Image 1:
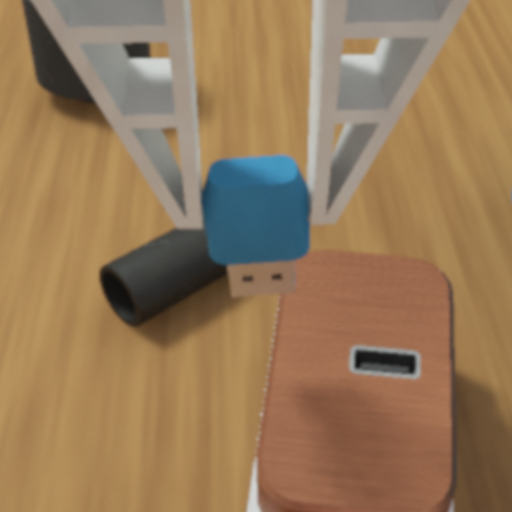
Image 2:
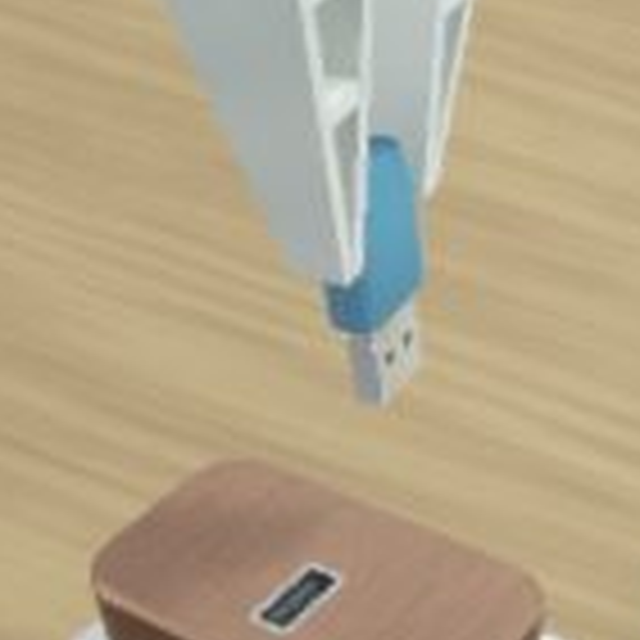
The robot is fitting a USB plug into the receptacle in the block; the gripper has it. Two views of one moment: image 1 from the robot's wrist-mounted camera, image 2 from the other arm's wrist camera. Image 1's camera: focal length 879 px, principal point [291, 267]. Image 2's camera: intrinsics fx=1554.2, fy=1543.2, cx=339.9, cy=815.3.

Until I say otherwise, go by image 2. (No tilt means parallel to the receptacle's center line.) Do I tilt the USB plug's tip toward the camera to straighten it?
No.
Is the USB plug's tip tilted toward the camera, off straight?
Yes.
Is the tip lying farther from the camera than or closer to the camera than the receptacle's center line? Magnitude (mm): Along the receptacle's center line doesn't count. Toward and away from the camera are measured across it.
18.7 mm farther
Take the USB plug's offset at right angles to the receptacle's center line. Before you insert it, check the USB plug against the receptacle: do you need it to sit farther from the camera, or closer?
Closer
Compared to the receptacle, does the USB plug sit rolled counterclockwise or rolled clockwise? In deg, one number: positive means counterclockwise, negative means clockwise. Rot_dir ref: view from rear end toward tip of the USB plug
+10
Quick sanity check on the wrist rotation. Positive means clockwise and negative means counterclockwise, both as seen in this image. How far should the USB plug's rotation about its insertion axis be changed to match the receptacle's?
10°
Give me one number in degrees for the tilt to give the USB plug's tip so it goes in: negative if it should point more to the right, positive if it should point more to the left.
+3°
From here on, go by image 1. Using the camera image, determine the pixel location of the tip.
[263, 285]
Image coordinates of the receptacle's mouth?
[385, 362]
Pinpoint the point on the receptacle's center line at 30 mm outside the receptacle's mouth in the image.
[400, 265]
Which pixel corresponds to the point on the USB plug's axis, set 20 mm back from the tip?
[257, 217]
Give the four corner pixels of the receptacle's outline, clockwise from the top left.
[354, 348], [416, 354], [416, 375], [353, 369]
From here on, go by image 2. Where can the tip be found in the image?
[389, 383]
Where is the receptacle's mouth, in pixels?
[298, 598]
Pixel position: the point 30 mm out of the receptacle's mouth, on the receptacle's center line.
[271, 422]
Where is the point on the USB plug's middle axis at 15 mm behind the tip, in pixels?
[375, 283]
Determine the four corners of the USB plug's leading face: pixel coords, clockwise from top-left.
[394, 360], [422, 363], [383, 407], [355, 403]
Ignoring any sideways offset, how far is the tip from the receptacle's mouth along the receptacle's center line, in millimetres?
21.3 mm
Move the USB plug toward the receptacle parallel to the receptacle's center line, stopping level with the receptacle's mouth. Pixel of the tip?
[399, 504]
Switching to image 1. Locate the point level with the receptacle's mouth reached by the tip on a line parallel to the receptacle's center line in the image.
[264, 352]
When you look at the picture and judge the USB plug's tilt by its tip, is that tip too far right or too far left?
The tip is too far right.
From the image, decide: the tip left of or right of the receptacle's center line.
left
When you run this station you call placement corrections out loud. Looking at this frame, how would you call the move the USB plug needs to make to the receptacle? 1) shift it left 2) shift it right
2
